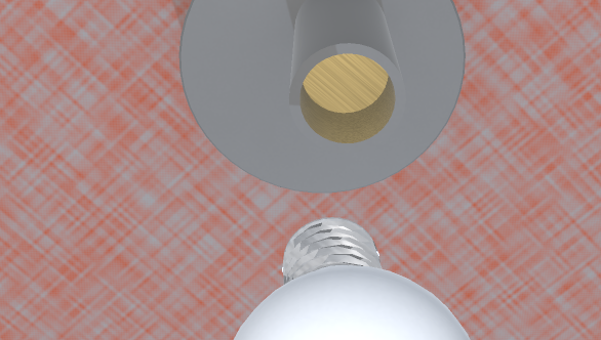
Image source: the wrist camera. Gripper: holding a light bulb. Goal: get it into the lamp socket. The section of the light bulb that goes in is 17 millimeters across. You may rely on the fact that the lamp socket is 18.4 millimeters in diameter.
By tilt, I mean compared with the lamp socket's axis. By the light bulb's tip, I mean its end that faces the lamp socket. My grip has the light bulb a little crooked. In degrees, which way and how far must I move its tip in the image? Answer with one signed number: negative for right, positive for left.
-3.4°
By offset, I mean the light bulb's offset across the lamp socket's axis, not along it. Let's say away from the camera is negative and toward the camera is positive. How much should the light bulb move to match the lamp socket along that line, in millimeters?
+20 mm
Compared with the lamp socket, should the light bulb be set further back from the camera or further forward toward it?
Further forward
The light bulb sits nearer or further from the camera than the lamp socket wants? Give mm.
Further, 20 mm.
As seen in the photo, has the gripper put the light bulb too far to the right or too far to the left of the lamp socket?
It has put it too far to the left.
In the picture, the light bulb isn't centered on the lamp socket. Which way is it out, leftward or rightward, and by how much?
Leftward, 5 mm
